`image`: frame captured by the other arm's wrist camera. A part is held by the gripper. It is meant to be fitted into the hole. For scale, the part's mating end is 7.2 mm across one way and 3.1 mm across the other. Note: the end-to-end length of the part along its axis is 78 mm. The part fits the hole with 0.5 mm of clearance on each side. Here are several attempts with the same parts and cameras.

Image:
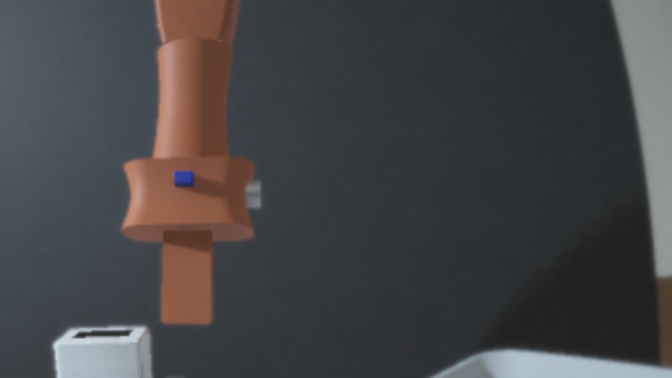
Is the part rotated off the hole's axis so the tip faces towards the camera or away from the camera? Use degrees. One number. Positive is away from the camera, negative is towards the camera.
-17

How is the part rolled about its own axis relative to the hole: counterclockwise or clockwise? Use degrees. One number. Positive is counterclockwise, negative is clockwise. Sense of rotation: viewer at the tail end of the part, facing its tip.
-2

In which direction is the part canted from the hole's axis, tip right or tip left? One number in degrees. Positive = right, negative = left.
-4
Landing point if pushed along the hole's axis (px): (186, 329)

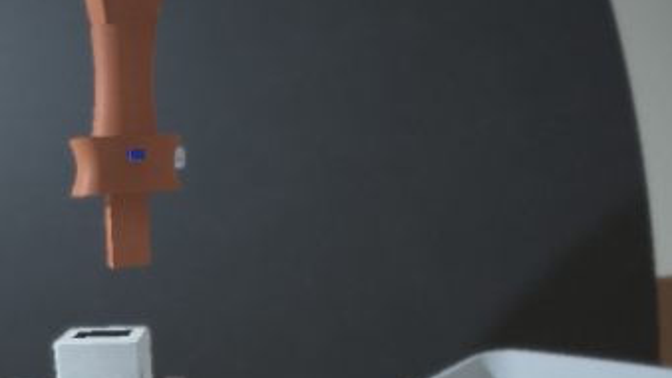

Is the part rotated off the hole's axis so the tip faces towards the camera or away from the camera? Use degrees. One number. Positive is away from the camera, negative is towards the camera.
+1

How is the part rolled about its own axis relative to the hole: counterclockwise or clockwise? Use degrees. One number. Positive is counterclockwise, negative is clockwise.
+27

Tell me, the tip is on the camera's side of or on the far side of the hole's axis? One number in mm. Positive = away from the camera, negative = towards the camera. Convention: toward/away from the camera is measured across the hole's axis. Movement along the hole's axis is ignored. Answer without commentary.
+26

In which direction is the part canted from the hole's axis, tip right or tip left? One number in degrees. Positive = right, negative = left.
0
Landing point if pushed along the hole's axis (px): (131, 301)

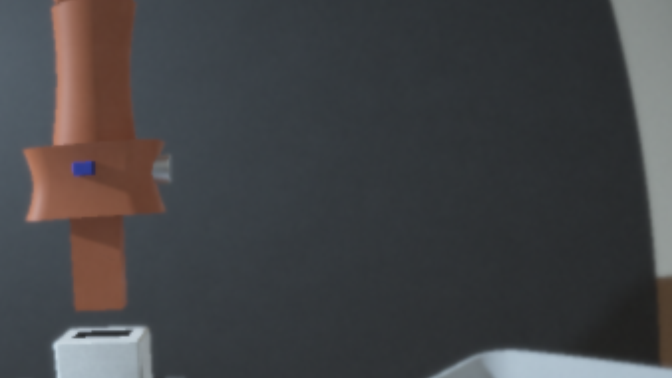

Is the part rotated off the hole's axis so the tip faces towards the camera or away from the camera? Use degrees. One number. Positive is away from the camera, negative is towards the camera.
0

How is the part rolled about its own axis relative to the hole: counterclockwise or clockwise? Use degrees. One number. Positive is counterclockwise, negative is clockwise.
0

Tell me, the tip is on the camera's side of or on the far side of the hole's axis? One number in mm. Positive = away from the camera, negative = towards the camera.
0

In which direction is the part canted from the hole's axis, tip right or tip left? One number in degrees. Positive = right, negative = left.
0
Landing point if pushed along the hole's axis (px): (102, 333)

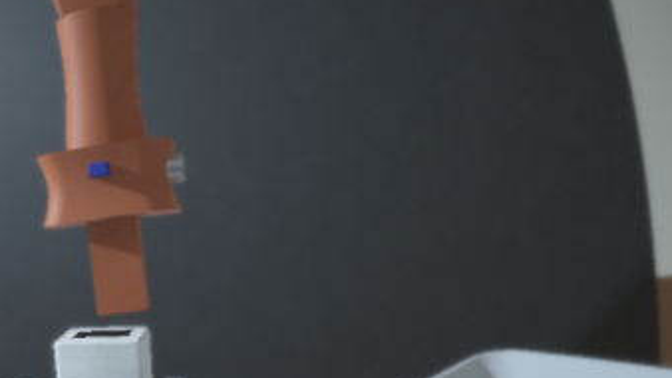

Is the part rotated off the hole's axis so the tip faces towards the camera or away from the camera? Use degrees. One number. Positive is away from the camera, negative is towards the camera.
-6

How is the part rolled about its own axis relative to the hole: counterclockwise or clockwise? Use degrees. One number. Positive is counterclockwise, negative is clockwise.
0

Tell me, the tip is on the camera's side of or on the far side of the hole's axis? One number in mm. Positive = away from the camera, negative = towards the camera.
-1

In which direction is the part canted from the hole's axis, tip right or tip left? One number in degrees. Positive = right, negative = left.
+4
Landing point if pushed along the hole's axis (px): (124, 333)

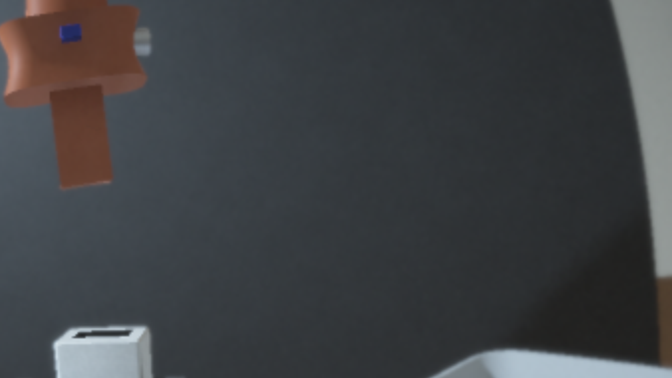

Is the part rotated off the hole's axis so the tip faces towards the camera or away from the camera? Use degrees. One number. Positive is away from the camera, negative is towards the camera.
-4

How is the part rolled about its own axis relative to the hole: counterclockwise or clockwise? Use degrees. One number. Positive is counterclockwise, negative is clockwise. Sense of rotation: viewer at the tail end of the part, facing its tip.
+16

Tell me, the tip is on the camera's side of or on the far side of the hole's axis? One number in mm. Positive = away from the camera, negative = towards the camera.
-3

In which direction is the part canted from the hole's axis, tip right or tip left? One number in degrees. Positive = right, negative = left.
+6
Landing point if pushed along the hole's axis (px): (95, 339)

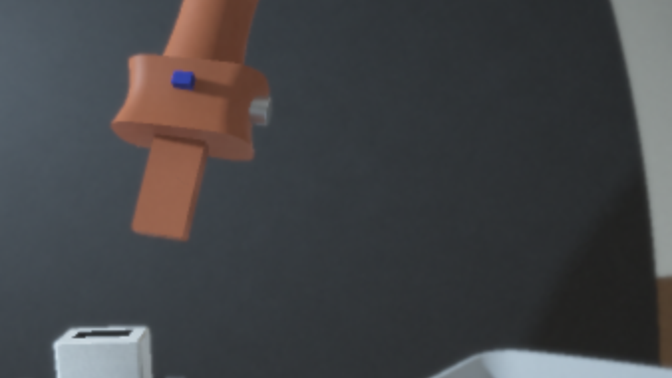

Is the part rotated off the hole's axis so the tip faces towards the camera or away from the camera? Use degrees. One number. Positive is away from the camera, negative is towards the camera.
-12

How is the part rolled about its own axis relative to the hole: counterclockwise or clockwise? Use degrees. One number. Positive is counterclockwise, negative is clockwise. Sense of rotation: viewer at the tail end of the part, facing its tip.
-9

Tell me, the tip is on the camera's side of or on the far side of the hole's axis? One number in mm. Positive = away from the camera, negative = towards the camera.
-7

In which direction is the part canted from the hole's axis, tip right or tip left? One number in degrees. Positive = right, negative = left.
-15
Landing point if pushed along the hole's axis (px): (162, 340)

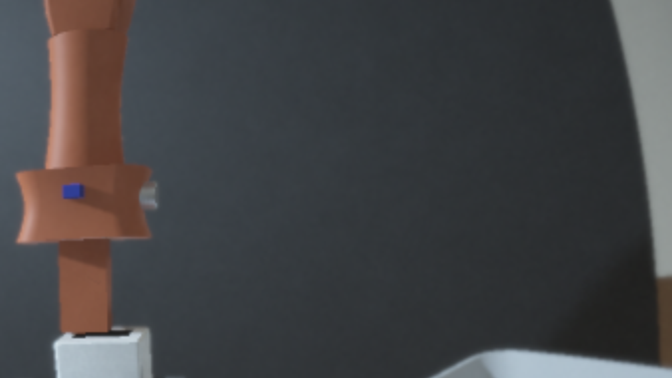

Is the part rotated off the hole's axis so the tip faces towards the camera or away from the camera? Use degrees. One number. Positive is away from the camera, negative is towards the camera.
-6

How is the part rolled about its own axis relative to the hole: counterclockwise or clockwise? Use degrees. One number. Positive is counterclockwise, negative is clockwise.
0

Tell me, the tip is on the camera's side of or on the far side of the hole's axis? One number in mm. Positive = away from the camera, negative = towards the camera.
+1

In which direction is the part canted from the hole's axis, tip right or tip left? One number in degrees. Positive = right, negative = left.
-2
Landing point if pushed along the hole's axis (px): (87, 333)

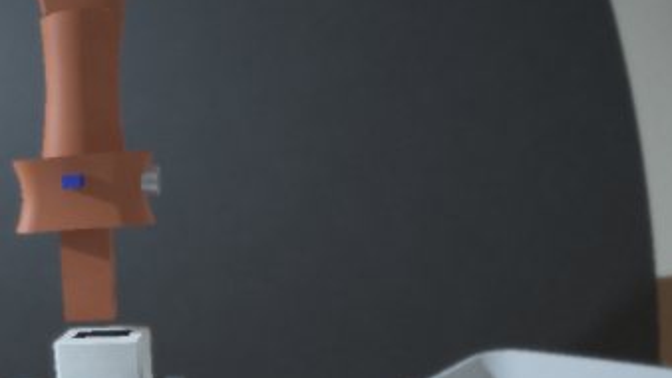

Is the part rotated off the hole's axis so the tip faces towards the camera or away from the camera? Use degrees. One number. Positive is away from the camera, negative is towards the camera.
0

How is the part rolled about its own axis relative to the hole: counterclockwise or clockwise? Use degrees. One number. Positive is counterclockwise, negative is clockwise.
0

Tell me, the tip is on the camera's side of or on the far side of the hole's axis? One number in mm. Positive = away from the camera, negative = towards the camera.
0

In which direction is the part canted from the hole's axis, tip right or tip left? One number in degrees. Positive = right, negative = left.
0
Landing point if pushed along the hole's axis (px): (92, 333)
